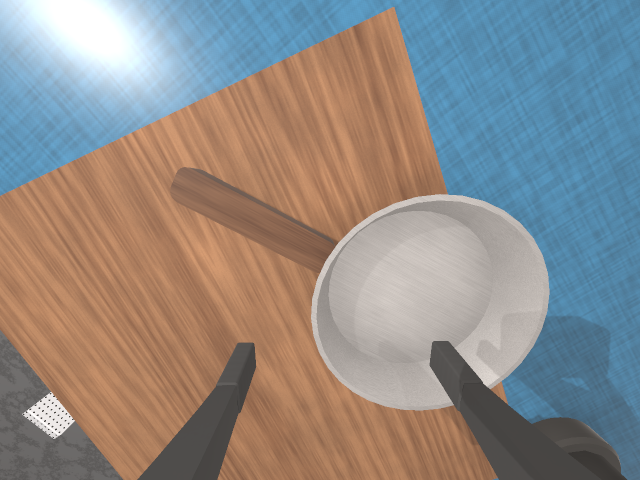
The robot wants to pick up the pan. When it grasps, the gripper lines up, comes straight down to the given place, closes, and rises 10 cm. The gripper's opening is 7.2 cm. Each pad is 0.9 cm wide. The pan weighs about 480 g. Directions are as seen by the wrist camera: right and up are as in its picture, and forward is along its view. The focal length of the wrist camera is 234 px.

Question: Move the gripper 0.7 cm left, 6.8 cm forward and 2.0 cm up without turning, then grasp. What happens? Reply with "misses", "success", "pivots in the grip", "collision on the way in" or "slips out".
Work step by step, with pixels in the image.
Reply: Open fingertips: [271, 279] and [374, 278]
Their height above the table: 1.9 cm
Way in: clear.
The fingers overlap it by 1.7 cm from their tips.
Width at the pads: 1.1 cm
Once gripped, the pads press on it about 20° from head-on.
Weight: about 480 g
Center of mass: [406, 293], 6.5 cm horizontally from the middle of where it's gripped
That's more twist than the pads can resist.
Answer: pivots in the grip
